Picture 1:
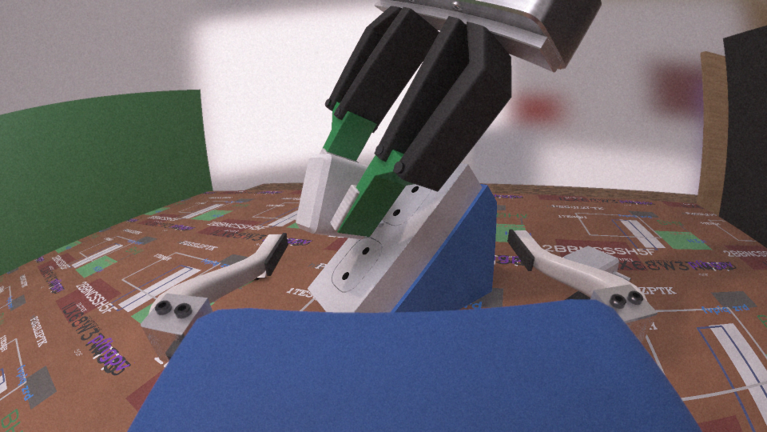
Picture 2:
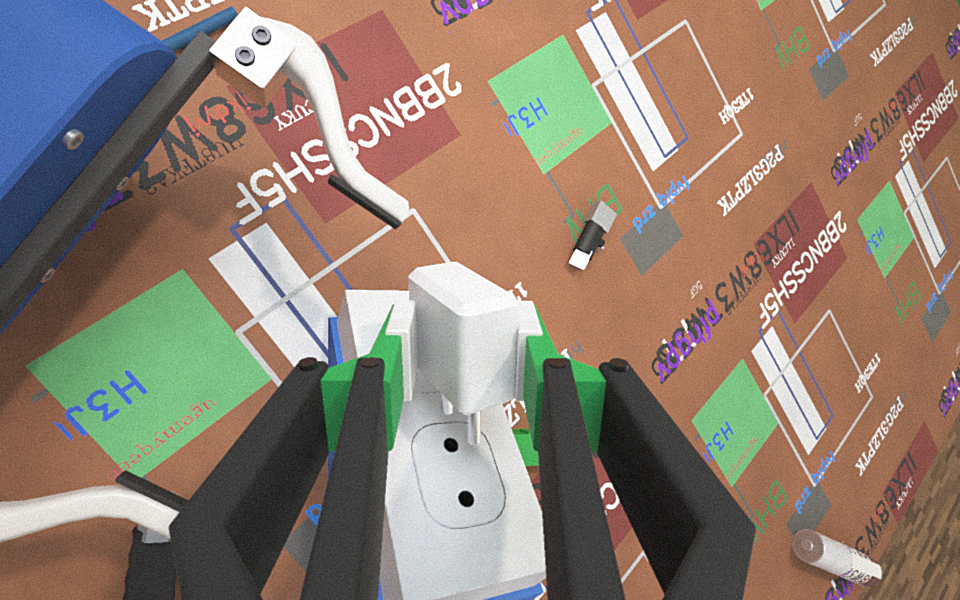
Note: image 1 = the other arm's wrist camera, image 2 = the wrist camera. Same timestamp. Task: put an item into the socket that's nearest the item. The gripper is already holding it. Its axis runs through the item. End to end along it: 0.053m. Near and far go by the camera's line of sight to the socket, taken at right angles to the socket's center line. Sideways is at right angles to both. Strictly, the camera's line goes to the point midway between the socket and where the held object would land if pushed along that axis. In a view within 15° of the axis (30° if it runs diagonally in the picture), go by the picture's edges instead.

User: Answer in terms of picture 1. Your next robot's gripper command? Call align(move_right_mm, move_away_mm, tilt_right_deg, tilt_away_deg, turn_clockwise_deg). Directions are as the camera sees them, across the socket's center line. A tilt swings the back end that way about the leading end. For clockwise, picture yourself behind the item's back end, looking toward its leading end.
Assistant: align(12.4, 2.0, 23, 19, 8)
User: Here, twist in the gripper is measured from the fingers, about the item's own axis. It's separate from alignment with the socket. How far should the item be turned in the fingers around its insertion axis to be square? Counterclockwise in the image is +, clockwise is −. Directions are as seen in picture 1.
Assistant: -29°
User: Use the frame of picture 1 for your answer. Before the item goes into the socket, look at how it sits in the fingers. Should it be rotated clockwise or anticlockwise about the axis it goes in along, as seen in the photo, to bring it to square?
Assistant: It should be rotated clockwise.
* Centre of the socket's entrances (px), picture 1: (405, 200)
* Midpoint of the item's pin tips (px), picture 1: (385, 208)
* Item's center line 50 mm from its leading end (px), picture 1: (314, 192)
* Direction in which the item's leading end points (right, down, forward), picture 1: [0.71, 0.14, 0.69]
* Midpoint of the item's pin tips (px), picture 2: (460, 426)
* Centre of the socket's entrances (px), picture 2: (458, 471)
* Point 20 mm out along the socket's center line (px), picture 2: (479, 442)
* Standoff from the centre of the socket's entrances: 7.4 mm
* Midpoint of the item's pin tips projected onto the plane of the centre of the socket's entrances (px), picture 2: (453, 436)
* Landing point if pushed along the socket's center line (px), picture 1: (392, 215)
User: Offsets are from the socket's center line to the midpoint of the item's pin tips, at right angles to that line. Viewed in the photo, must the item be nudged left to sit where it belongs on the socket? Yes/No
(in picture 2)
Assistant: No
